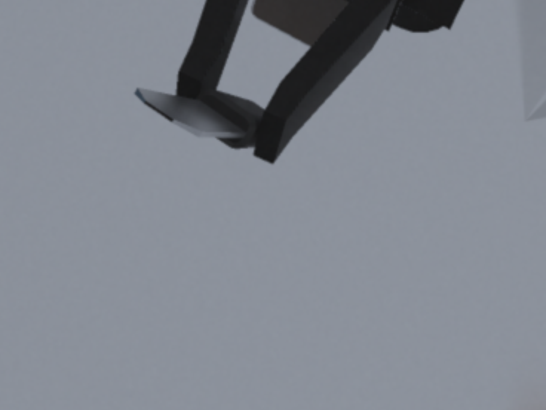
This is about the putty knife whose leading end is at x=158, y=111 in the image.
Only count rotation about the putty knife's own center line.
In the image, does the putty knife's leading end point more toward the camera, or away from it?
toward

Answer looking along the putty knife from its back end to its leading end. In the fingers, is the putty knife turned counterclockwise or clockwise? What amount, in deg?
11° counterclockwise
